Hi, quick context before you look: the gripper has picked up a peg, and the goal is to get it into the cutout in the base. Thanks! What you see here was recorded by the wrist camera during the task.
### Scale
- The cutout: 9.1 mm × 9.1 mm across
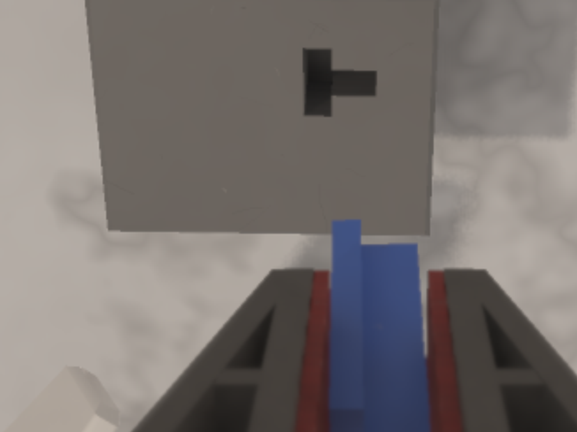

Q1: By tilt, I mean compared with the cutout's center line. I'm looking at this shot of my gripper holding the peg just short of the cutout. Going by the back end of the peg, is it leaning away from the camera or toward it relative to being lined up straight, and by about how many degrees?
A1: Away from the camera, 2°
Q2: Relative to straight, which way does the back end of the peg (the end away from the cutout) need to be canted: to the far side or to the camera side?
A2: Camera side
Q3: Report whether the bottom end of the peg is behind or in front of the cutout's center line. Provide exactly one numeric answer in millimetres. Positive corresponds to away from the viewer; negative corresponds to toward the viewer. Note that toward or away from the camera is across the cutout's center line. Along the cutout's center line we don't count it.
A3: -1.3
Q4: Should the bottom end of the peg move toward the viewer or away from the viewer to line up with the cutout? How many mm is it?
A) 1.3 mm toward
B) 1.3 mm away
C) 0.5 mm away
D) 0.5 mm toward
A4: B
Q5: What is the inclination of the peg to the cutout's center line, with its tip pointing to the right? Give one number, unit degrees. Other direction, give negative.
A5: -1
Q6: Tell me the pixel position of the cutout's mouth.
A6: (339, 83)
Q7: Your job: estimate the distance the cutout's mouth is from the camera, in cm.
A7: 18.7 cm
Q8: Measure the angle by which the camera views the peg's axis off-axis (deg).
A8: 33°
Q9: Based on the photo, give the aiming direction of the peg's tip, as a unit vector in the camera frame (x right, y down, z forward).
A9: [-0.02, -0.60, 0.80]
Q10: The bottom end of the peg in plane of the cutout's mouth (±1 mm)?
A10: no
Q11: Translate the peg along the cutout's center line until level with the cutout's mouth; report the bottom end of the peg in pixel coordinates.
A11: (375, 74)
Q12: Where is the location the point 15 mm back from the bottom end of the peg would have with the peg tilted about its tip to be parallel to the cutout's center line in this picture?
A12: (374, 340)
